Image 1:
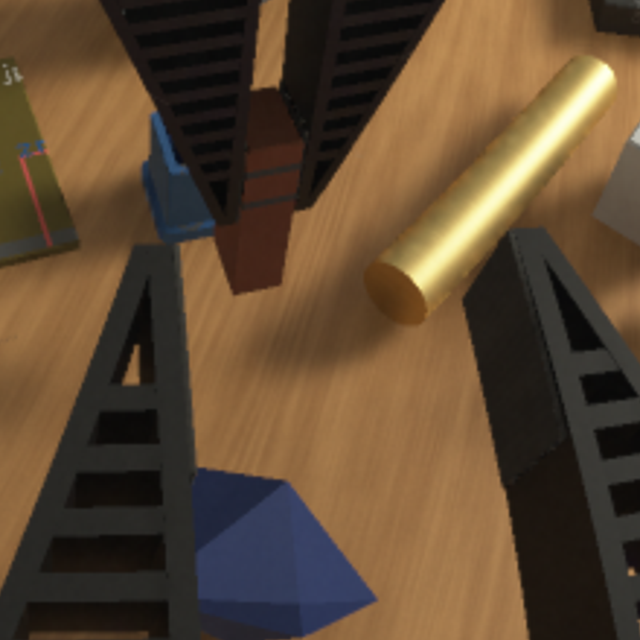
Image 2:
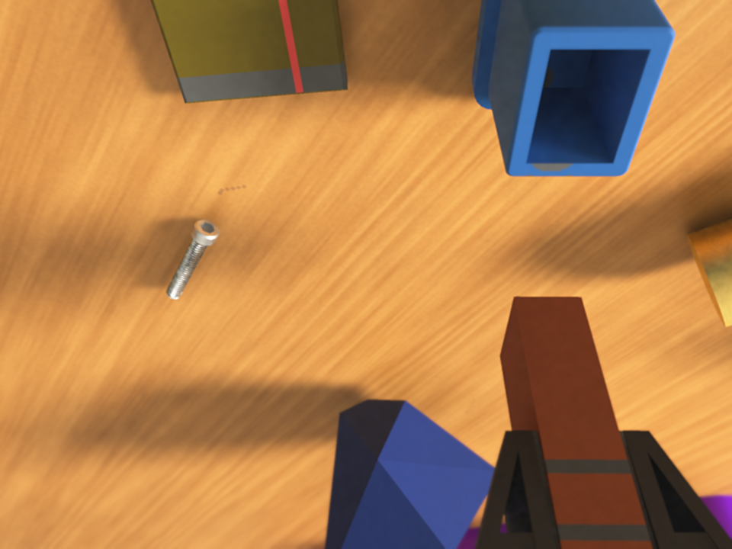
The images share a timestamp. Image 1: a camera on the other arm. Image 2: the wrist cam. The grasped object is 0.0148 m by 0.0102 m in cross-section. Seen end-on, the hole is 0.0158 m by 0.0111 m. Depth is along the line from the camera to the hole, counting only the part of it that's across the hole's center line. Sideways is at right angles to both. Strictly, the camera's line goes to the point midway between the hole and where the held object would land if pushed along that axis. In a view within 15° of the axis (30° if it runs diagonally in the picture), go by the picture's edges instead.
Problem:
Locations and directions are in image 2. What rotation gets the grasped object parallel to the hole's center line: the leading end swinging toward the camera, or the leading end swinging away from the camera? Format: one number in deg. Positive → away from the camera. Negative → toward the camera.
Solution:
0
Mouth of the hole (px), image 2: [584, 110]
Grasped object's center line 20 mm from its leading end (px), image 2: [562, 437]
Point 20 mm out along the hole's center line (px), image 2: [628, 224]
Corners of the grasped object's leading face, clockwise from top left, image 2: [515, 296], [577, 296], [558, 352], [502, 352]
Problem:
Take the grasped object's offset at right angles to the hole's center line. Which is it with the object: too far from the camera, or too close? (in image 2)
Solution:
Too far from the camera, 36.4 mm.
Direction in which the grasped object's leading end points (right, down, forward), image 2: [0.01, -0.73, 0.69]
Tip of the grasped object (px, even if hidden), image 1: [246, 263]
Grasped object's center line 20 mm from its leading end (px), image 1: [254, 200]
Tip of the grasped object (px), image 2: [538, 325]
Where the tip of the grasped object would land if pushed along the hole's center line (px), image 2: [536, 317]
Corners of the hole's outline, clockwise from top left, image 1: [160, 117], [205, 109], [224, 157], [177, 165]
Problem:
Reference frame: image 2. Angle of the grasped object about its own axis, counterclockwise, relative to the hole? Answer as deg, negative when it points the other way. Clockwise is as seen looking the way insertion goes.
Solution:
0
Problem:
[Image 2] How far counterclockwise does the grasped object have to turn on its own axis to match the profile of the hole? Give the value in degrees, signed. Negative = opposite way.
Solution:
0
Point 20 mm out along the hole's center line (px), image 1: [195, 73]
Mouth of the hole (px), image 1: [191, 136]
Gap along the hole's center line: 1.6 mm
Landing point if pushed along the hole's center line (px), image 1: [245, 268]
